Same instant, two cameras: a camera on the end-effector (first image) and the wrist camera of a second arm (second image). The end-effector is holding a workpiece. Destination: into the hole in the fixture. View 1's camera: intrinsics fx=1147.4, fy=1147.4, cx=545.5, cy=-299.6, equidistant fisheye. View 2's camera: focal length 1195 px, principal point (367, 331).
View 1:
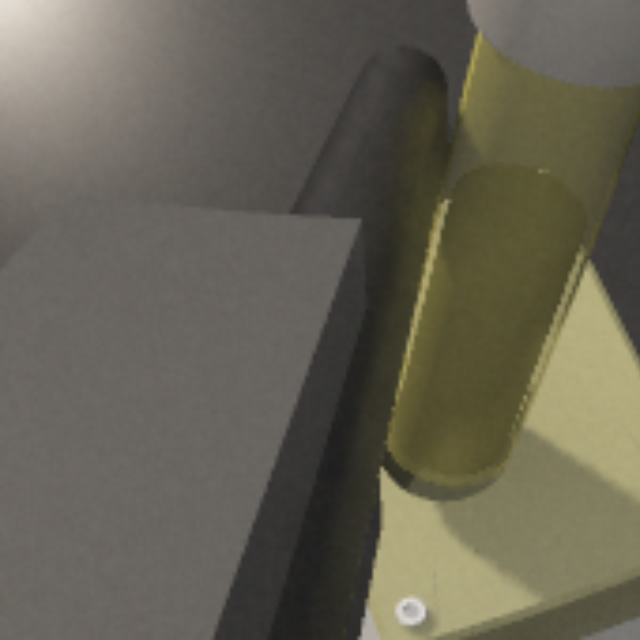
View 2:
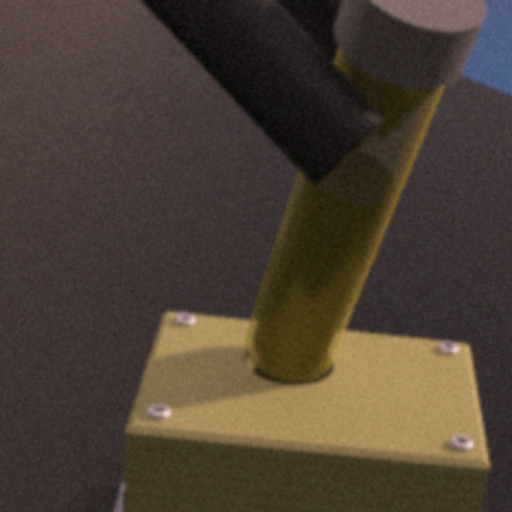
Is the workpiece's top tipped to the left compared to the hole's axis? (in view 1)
No
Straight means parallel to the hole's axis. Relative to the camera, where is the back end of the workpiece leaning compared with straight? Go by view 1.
Away from the camera
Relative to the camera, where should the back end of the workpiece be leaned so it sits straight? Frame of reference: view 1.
Toward the camera
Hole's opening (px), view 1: (443, 440)
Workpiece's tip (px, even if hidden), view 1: (447, 436)
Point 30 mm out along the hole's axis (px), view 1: (426, 369)
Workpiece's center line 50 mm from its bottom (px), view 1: (520, 204)
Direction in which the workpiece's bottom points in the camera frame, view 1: [-0.22, 0.92, 0.32]
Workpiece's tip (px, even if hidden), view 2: (287, 350)
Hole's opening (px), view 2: (289, 361)
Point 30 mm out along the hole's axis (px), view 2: (303, 233)
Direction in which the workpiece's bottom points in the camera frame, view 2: [-0.29, 0.67, 0.69]
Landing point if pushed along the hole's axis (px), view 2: (286, 363)
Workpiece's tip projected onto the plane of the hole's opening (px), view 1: (449, 442)
